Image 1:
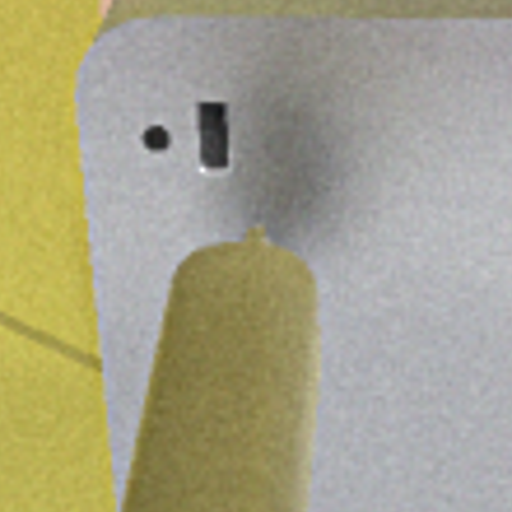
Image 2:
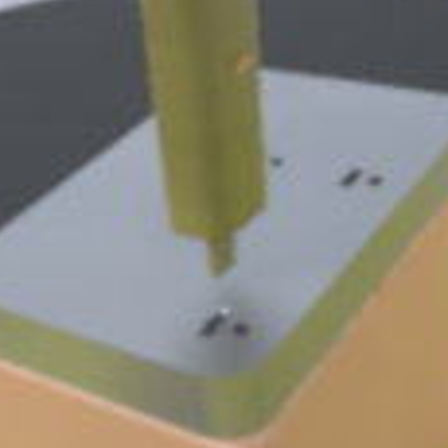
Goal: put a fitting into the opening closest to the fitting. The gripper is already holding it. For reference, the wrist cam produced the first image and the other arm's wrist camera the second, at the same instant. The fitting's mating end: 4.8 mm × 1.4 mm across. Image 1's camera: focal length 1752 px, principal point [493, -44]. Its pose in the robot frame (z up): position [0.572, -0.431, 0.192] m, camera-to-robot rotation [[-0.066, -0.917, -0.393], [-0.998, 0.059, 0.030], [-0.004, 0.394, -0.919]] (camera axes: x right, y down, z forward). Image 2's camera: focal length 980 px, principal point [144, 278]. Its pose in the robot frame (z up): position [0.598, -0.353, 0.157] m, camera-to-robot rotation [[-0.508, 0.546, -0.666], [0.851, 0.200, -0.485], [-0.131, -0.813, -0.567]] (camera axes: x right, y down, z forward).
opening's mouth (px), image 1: [212, 138]
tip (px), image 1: [258, 252]
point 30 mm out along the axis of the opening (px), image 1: [134, 392]
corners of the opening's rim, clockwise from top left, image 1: [196, 104], [225, 104], [229, 170], [200, 170]
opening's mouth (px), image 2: [213, 322]
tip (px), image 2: [223, 269]
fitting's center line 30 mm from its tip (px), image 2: [204, 58]
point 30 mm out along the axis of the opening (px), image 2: [189, 115]
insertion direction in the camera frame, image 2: [0.13, 0.81, 0.57]
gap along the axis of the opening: 2.3 mm
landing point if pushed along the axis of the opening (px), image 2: [225, 283]
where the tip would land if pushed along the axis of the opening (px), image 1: [262, 235]
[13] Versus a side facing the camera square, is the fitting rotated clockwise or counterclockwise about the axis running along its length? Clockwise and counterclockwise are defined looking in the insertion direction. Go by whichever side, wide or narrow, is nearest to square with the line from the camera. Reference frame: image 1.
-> counterclockwise
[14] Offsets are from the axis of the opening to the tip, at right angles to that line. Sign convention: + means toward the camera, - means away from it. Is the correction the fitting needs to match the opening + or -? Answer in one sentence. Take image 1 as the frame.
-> The correction is +.
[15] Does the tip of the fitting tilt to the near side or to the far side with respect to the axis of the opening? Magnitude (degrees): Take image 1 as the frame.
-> near side, 3.2 degrees
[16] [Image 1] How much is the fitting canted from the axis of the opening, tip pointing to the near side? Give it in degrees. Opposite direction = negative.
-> 3.2
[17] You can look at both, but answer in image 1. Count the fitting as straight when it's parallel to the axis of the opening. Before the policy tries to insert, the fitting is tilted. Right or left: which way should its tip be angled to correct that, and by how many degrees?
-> Right, 2.8 degrees
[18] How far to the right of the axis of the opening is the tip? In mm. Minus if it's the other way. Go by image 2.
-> 2.1
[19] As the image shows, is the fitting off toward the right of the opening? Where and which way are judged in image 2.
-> Yes
